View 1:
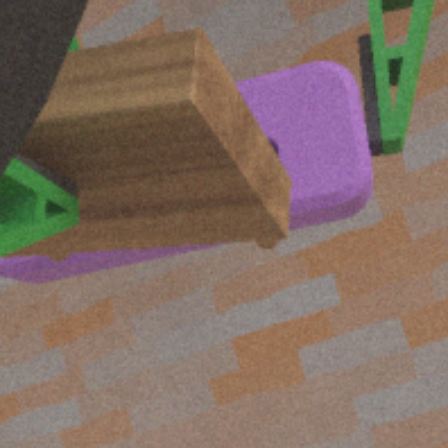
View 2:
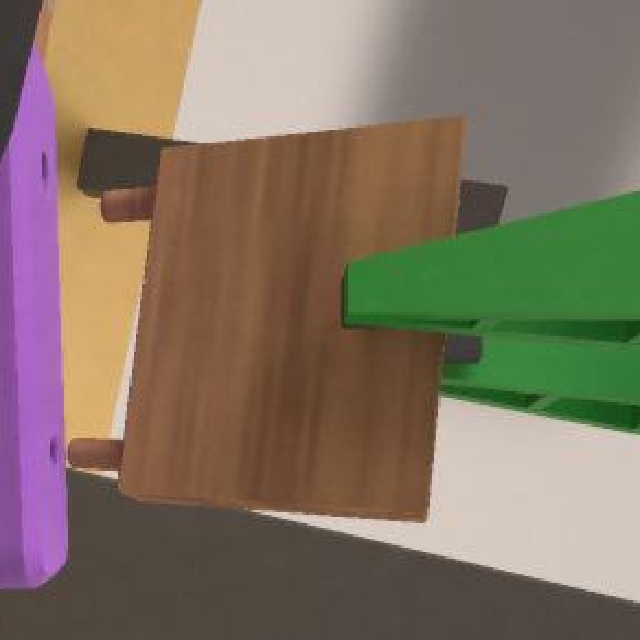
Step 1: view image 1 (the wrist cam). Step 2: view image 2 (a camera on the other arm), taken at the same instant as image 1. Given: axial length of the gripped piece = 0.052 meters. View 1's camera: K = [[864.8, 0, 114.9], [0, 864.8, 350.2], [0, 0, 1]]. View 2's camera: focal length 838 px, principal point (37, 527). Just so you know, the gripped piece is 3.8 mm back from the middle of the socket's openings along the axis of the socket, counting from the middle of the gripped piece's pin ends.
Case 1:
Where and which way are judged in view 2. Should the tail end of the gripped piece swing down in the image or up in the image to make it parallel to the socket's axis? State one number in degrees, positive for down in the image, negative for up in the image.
-3
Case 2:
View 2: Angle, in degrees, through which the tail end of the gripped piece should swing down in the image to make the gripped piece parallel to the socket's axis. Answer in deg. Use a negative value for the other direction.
-3
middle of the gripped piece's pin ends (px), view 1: (159, 244)
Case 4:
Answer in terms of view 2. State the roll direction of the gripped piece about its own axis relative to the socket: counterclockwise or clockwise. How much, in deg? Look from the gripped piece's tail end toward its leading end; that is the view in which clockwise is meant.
clockwise, 10 degrees
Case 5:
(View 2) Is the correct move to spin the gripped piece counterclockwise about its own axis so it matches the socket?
yes
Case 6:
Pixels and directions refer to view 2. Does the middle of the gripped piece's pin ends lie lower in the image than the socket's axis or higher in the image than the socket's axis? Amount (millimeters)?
lower, 2.2 mm
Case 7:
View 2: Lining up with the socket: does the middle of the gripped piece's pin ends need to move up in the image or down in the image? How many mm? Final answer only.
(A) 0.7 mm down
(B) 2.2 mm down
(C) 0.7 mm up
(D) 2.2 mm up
D
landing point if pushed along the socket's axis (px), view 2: (64, 330)
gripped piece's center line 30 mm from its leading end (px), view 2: (278, 326)
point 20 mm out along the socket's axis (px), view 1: (120, 152)
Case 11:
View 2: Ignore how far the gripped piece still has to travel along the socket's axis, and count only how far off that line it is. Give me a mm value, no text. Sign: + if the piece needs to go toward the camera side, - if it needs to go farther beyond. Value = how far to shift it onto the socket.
12.7
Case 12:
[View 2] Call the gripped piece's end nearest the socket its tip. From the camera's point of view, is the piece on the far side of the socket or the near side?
The far side
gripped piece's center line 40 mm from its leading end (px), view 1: (49, 140)
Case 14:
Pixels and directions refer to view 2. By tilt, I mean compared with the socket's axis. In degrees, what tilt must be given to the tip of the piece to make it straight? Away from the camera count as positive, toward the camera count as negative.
-15°
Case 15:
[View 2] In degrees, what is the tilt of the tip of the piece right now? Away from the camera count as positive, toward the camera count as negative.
+15°
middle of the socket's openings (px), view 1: (153, 180)
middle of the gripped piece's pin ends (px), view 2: (88, 328)
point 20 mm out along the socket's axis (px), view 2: (188, 306)
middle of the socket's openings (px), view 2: (50, 316)
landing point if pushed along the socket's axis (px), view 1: (165, 247)
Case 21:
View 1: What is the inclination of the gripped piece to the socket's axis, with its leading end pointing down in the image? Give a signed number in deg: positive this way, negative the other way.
13
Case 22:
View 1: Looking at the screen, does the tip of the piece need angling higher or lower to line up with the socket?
Higher
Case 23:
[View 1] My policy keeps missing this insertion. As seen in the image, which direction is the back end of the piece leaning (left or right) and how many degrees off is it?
Left, 8 degrees
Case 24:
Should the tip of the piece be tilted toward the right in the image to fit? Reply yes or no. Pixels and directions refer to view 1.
no
